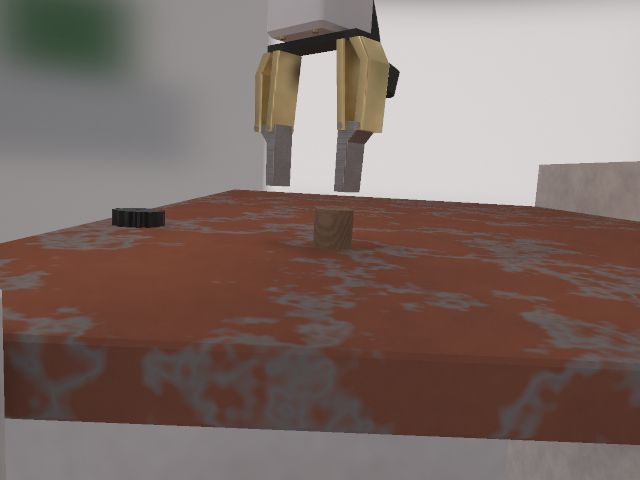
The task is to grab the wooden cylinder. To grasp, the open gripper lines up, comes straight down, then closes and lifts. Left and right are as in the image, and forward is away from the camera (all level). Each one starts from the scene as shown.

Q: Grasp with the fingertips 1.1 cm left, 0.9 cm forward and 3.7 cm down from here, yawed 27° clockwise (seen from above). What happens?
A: The fingers miss it, and close on air.

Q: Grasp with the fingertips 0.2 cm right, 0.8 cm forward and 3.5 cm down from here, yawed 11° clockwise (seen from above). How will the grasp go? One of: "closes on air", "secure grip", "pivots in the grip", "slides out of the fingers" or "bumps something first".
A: slides out of the fingers

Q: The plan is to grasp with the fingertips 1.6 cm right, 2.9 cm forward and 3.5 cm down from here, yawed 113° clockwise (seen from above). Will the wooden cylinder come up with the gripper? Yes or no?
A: Yes

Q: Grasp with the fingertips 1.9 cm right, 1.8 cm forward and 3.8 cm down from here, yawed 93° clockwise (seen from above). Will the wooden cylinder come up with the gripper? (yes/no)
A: yes

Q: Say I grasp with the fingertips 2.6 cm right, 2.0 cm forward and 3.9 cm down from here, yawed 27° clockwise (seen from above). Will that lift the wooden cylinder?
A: Yes.

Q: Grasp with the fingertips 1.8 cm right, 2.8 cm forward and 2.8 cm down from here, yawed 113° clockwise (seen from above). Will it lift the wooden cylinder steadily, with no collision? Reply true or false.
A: true

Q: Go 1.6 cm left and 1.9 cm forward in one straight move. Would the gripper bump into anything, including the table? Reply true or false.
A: false

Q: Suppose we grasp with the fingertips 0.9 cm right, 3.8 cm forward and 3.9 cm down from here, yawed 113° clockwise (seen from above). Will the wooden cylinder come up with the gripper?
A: No.

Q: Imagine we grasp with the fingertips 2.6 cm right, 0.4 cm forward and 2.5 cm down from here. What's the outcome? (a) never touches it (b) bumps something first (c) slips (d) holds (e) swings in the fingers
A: d

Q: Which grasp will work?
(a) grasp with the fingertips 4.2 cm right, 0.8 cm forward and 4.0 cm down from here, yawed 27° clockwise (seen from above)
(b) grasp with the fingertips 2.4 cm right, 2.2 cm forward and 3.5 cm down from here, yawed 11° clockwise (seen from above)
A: (b)
